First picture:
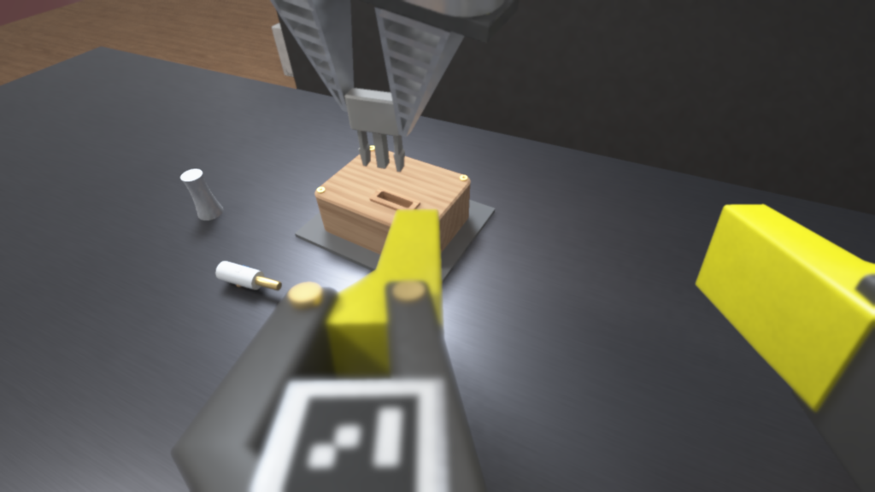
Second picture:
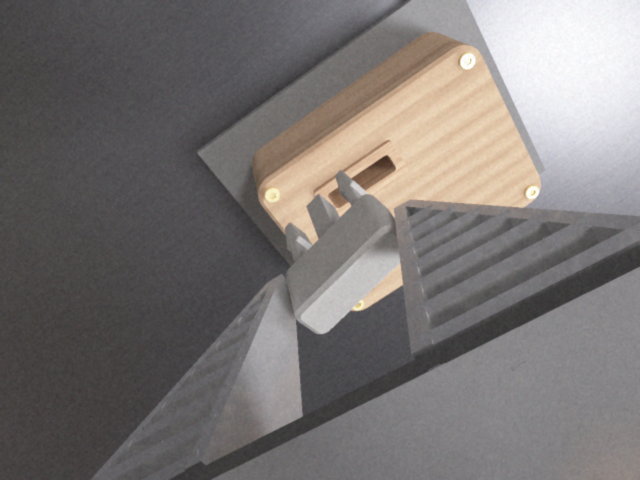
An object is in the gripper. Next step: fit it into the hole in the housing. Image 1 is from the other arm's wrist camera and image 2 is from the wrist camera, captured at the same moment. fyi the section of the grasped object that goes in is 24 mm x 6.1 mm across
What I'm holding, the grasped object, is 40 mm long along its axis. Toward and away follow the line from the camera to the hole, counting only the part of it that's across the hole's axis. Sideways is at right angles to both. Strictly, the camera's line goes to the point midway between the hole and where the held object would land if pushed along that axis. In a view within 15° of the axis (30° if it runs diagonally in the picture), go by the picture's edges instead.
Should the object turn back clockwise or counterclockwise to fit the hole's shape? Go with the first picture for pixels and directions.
clockwise
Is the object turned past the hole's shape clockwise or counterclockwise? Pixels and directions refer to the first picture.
counterclockwise
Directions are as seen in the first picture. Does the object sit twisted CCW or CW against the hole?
It sits twisted 13° CCW.
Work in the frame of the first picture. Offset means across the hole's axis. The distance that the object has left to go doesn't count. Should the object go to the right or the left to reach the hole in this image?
The right
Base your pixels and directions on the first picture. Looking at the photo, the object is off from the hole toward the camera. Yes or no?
Yes
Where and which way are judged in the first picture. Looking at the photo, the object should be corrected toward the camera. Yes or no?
No
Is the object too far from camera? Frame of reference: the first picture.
No
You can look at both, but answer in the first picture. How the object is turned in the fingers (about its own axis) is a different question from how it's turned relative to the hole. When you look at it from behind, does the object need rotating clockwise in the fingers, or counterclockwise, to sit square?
clockwise
